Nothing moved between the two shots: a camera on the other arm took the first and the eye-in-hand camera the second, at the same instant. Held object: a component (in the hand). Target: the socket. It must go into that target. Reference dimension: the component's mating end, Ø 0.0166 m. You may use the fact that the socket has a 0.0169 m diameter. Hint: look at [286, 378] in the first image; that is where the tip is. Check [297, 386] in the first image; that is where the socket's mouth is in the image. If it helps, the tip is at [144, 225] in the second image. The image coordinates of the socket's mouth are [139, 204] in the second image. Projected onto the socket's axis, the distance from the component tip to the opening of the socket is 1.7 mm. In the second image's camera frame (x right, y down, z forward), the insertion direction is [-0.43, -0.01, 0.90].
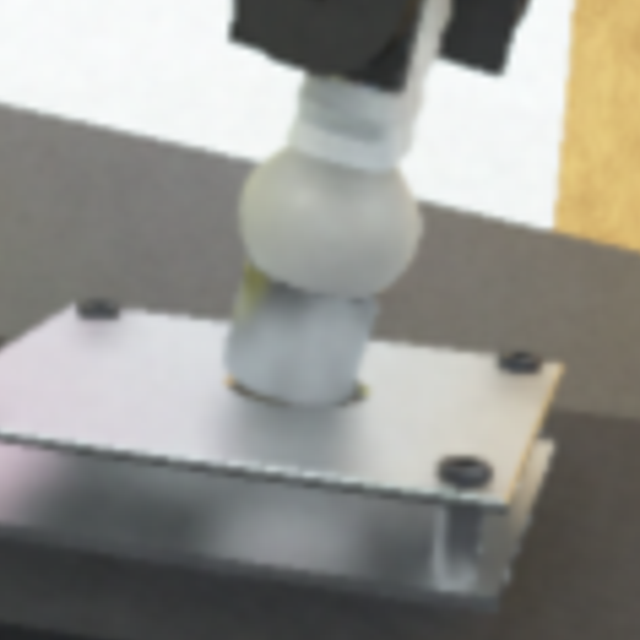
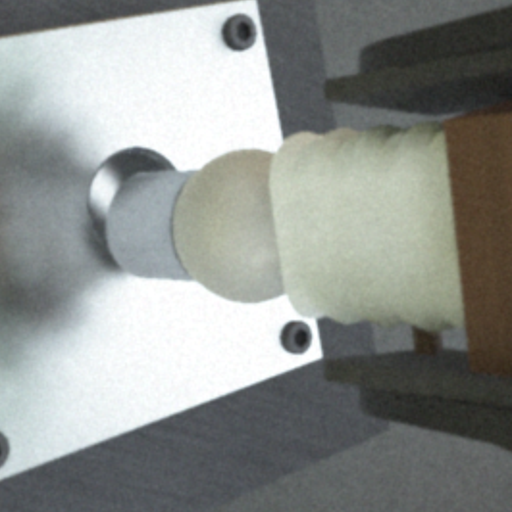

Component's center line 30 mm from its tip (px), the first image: [349, 146]
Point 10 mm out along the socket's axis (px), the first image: [303, 307]
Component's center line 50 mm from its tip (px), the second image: [456, 227]
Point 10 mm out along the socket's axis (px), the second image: [174, 202]
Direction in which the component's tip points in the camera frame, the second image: [-0.60, -0.02, 0.80]
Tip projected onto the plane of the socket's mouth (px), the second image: [138, 225]
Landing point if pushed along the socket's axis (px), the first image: [285, 392]
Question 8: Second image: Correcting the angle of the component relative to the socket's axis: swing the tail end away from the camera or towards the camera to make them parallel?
Towards
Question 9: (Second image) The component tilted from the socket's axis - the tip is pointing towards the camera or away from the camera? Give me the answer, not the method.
Towards
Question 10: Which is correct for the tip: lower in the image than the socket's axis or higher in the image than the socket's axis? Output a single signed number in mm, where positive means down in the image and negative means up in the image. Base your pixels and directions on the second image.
3.3
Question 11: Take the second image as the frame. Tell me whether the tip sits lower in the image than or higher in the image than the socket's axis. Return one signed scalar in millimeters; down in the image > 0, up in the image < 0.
3.3
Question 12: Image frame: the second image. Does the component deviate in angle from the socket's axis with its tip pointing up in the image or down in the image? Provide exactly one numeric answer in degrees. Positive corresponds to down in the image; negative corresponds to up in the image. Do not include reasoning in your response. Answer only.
-1.1
